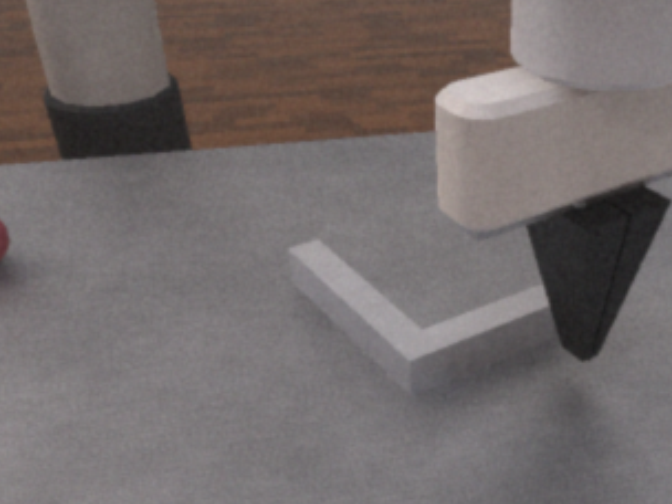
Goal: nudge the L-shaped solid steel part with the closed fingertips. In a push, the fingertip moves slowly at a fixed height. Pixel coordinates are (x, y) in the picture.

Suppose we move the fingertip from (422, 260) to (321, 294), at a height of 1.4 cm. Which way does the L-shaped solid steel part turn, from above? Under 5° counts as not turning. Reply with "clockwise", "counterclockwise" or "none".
counterclockwise
